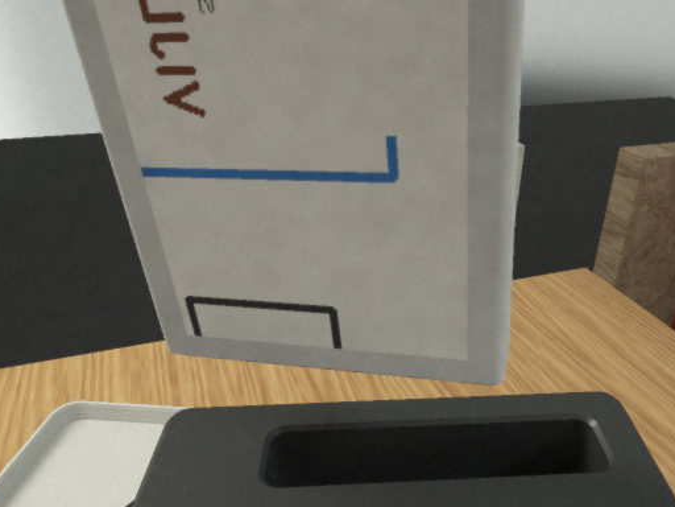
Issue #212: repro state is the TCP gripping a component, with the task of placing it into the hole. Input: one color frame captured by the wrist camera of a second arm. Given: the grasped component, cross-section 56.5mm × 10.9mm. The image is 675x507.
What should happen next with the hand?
Swing the component's rear end 3.0 degrees right, pivoting on its tip. Turn it 16.8 degrees counterclockwise, as seen from its rear end. Shift the component 17.1 mm right and 4.3 mm toward the camera. Then push it straight in.
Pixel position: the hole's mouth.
(436, 447)
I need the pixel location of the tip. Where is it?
(334, 353)
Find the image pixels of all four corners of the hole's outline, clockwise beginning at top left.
(271, 428), (589, 415), (615, 468), (261, 485)
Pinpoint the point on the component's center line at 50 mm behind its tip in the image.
(289, 19)
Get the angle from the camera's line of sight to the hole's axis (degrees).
46.4 degrees
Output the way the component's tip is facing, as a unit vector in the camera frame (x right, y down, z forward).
[0.05, 0.86, 0.52]
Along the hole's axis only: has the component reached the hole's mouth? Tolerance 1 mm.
no
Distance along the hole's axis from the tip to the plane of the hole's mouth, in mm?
17.5 mm
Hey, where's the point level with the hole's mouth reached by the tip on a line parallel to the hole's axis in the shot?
(340, 433)
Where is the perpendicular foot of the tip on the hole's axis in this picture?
(439, 366)
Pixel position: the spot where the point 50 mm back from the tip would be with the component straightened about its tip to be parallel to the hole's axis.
(310, 19)
